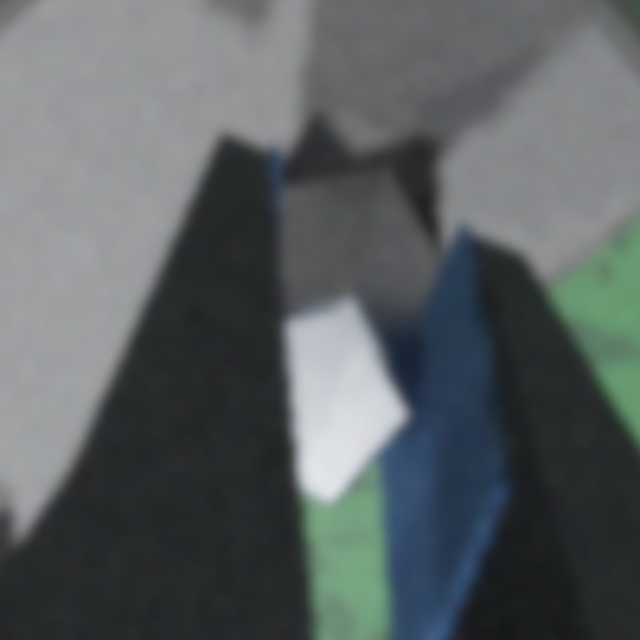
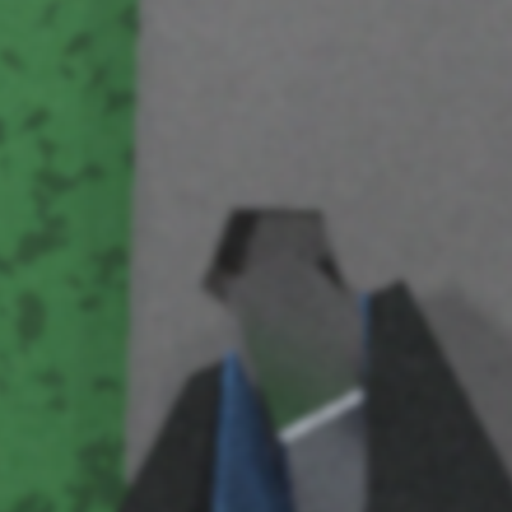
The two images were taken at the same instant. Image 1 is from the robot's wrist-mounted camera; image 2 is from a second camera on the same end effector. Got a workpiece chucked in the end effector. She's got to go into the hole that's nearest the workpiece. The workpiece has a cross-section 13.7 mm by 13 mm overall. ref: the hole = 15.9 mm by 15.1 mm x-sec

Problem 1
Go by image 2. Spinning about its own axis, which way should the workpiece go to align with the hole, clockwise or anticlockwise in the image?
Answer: It should go clockwise.

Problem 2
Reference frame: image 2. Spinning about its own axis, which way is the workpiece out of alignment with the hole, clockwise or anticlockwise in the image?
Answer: It's out anticlockwise.

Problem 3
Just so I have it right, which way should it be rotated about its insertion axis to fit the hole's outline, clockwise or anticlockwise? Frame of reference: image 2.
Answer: Clockwise

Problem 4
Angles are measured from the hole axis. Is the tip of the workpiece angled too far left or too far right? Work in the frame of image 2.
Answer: Too far left
